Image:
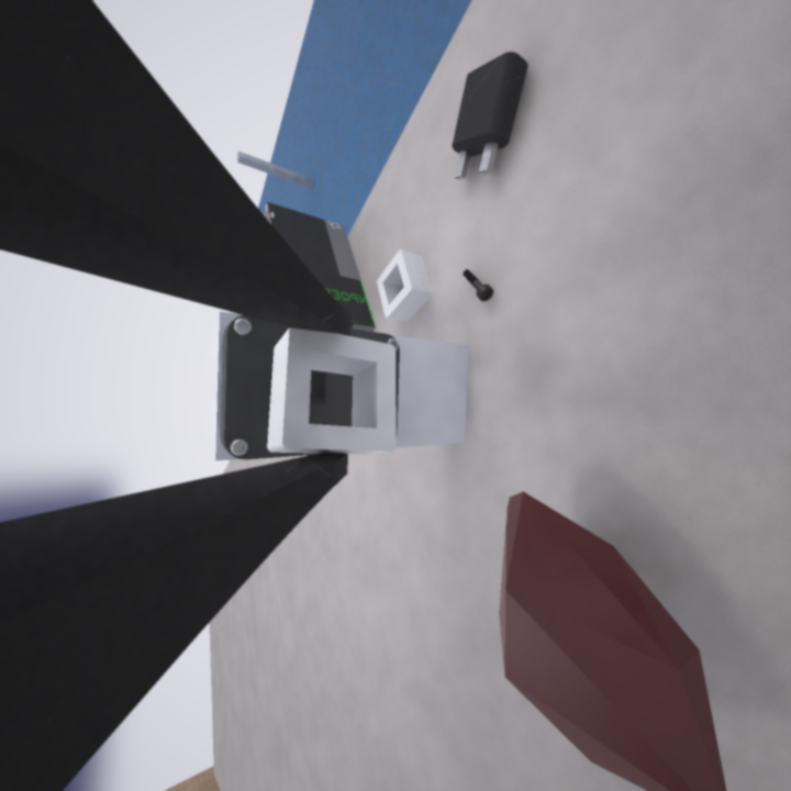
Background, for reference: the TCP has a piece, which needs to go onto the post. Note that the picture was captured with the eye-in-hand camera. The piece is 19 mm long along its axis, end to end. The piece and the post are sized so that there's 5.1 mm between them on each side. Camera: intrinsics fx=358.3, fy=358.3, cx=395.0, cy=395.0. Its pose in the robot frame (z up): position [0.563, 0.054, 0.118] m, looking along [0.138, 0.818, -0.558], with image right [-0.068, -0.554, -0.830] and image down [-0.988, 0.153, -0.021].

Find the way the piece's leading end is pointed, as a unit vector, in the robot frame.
[-0.03, 1.00, -0.05]
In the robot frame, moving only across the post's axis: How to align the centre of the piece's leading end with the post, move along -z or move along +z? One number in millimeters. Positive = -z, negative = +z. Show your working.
Move down in the image ≈ -4.5 mm, along [-0.98, 0.18, 0.05]
Move farther from the camera ≈ -1.7 mm, along [-0.05, 0.01, -1.00]
z: -4.5 × 0.05 + -1.7 × -1.0 = 1.5 mm
Answer: -1.5
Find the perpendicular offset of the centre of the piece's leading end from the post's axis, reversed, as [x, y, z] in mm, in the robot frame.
[4.5, -0.8, 1.5]
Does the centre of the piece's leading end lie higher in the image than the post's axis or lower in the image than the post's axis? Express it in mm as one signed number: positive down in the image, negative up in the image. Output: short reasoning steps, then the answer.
Leading end at (323, 401), post at (312, 388)
Gap along the axis ≈ 7.2 mm
Pushed straight on, it lands at (316, 400)
Its miss has a component of 12.2 px down in the image
Scale that way ≈ 2.71 px/mm
Offset = 12.2 / 2.71 = 4.5 mm
Answer: 4.5
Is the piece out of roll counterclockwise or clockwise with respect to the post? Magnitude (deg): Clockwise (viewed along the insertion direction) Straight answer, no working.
5 degrees clockwise
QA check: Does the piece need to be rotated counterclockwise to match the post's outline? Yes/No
Yes
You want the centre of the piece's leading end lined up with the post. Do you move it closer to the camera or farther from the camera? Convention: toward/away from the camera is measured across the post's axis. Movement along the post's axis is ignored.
Closer
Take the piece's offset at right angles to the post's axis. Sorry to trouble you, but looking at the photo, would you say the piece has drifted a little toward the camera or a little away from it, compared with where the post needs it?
away
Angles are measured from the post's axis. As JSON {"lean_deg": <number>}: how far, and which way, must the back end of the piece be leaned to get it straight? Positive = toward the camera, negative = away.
{"lean_deg": -3}
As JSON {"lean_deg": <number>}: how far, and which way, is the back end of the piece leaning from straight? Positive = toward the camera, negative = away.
{"lean_deg": 3}
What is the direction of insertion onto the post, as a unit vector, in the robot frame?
[0.18, 0.98, 0.00]
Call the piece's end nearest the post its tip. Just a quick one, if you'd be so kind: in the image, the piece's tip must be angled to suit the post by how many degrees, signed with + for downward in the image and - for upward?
-12°
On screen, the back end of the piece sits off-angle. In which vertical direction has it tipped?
Up
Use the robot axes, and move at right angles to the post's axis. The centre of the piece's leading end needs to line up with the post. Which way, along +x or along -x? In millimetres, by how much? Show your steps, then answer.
Move down in the image ≈ -4.5 mm, along [-0.98, 0.18, 0.05]
Move farther from the camera ≈ -1.7 mm, along [-0.05, 0.01, -1.00]
x: -4.5 × -0.98 + -1.7 × -0.05 = 4.5 mm
Answer: 4.5 mm +x
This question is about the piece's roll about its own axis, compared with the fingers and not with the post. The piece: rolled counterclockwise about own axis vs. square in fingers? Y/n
No
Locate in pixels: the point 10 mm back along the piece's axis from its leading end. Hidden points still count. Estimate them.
(334, 396)
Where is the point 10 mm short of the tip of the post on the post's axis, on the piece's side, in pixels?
(323, 388)
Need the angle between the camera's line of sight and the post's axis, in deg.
21
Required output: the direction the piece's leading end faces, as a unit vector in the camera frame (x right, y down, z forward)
[-0.51, 0.19, 0.84]
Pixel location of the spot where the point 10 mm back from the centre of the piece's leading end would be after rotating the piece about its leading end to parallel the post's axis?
(335, 402)
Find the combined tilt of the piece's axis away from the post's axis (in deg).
13
